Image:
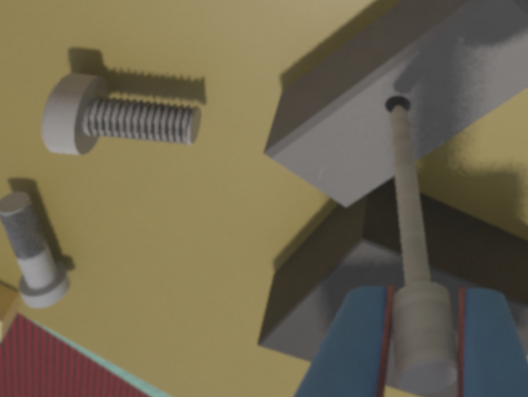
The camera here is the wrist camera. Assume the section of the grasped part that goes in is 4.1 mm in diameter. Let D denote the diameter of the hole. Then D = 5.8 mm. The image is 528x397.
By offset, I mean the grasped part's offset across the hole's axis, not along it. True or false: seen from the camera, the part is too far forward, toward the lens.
True
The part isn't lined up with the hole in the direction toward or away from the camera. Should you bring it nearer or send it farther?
Farther
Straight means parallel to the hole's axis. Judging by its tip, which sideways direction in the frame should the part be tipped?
Right
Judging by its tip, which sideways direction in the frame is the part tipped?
Left
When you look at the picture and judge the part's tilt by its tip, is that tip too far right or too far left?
The tip is too far left.
